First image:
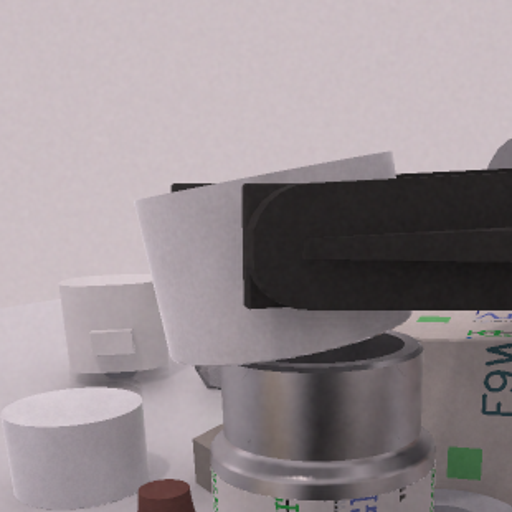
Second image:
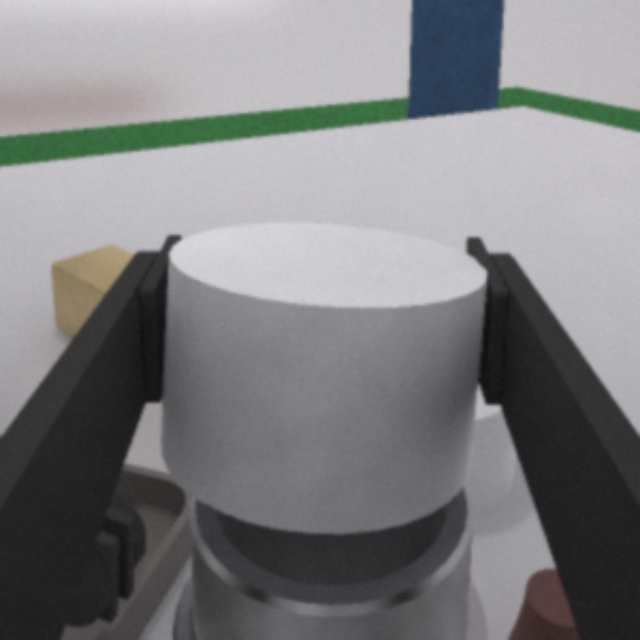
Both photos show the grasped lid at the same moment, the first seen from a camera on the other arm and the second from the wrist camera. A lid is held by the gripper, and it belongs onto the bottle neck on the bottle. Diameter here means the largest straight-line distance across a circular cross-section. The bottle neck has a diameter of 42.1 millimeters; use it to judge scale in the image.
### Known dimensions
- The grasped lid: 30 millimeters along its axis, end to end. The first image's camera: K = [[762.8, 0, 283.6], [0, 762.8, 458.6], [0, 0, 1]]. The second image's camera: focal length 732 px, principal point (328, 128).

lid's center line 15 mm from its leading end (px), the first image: (276, 255)
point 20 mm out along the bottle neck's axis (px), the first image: (318, 244)
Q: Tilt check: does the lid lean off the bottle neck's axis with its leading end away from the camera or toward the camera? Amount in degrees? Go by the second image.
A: toward, 8 deg
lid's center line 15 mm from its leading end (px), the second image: (322, 347)
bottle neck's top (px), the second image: (331, 491)
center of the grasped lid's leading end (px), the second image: (316, 438)
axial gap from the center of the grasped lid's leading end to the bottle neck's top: 0.37 cm
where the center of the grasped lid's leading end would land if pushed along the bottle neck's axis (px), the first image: (290, 350)
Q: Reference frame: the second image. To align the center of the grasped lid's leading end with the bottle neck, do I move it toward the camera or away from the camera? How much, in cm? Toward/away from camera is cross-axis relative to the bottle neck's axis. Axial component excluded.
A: toward, 0.74 cm
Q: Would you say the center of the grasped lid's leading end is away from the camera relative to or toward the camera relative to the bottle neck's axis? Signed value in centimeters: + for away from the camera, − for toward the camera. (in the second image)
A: 0.74
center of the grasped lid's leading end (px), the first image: (290, 331)
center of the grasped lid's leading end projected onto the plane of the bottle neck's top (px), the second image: (316, 459)
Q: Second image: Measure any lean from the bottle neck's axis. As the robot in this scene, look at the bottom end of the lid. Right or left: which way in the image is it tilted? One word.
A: left
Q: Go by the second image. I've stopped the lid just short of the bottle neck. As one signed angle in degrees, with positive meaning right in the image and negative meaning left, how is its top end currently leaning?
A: 3°
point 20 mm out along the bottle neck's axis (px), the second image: (332, 370)
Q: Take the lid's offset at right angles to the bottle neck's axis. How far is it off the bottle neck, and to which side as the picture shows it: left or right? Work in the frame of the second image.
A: 2.4 mm to the left
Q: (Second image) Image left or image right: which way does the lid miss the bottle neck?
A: Image left
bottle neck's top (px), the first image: (320, 344)
